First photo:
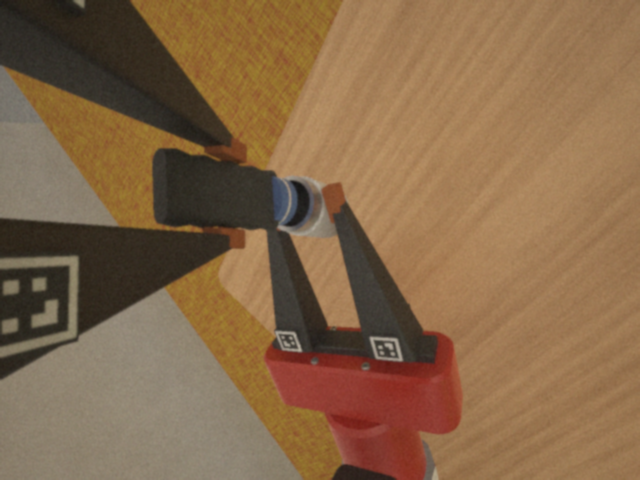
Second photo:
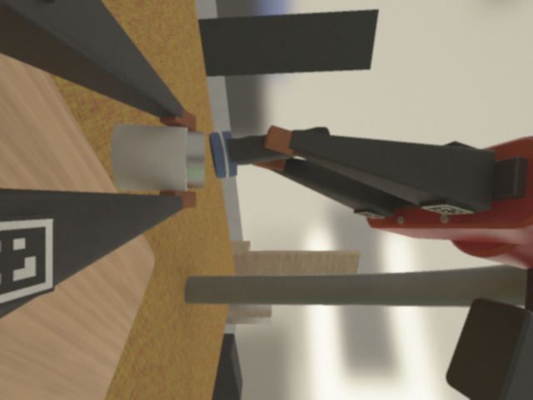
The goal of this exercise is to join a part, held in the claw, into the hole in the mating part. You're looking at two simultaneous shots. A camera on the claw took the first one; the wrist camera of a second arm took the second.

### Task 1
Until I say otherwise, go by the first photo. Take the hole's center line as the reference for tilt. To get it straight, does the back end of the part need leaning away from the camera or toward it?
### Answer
Toward the camera
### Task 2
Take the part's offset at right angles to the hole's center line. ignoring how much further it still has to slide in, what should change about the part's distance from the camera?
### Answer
make it closer
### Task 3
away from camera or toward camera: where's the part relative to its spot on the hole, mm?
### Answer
away from camera, 2.3 mm
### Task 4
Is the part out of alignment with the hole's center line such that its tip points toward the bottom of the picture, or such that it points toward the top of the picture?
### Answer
up
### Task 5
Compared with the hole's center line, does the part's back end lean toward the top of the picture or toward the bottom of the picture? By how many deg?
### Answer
down, 4 degrees
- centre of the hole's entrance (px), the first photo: (289, 203)
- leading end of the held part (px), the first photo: (281, 202)
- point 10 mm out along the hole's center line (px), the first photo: (277, 200)
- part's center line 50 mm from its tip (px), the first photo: (184, 189)
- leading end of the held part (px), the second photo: (212, 156)
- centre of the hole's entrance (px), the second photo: (204, 160)
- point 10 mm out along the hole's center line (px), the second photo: (224, 161)
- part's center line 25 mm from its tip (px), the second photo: (259, 149)
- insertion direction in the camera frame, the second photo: [-0.97, 0.00, -0.24]
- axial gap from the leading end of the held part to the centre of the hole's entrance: 4.3 mm
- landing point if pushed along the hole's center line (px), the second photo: (204, 156)
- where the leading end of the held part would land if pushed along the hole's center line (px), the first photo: (286, 203)
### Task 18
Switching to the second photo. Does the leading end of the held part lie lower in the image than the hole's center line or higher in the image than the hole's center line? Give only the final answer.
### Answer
higher
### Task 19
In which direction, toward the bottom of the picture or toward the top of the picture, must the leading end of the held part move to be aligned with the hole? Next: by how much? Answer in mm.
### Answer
down, 2.2 mm
